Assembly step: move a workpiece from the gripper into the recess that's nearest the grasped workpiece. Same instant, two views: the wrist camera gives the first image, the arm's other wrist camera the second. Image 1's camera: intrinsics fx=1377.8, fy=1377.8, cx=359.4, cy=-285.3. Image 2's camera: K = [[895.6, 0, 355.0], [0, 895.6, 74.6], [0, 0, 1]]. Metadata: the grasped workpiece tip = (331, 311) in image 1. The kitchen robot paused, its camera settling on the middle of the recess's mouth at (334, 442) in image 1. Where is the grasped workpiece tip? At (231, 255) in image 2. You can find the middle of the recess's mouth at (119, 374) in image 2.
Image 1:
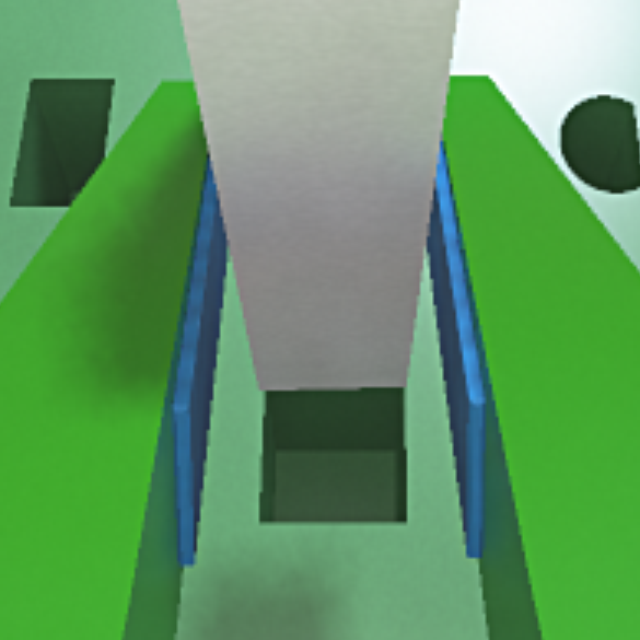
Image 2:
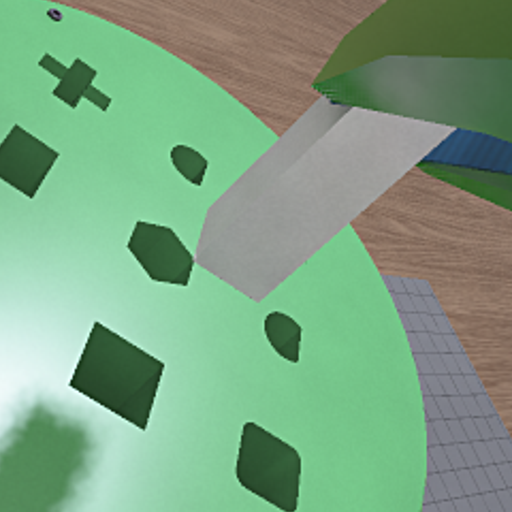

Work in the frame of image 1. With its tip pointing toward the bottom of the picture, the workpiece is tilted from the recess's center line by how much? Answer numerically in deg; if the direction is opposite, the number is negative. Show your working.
Tip at (331, 311)
50 mm back along its center line: (325, 113)
If it were straight, that would be at (329, 79)
The difference has a component of 33.1 px toward the bottom of the picture
At about 12.84 px/mm, that's 33.1 / 12.84 = 2.6 mm
Its rear end leans asin(2.6 / 50) = 3° that way, so its tip points toward the top of the picture
Answer: -3

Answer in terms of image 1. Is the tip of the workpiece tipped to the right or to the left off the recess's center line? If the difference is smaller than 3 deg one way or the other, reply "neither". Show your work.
Tip at (331, 311)
50 mm back along its center line: (325, 113)
If it were straight, that would be at (329, 79)
The difference has a component of 2.8 px to the left
At about 13.78 px/mm, that's 2.8 / 13.78 = 0.2 mm
Its rear end leans asin(0.2 / 50) = 0° that way
Answer: neither

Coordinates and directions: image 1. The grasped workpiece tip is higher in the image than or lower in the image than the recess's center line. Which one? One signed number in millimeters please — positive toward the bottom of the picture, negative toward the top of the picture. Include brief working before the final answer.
Tip at (331, 311), recess at (334, 442)
Gap along the axis ≈ 34.6 mm
Pushed straight in, it lands at (332, 410)
Its miss has a component of 32.1 px toward the top of the picture
Scale that way ≈ 9.22 px/mm
Offset = 32.1 / 9.22 = 3.5 mm
Answer: -3.5
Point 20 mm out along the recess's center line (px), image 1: (333, 391)
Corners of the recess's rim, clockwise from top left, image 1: (265, 365), (404, 366), (407, 524), (258, 523)
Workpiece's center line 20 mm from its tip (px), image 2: (301, 190)
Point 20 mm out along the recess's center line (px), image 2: (181, 314)
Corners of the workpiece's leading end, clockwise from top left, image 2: (207, 209), (267, 249), (257, 303), (191, 261)
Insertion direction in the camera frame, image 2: [-0.66, 0.66, 0.35]
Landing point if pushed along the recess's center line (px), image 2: (123, 360)
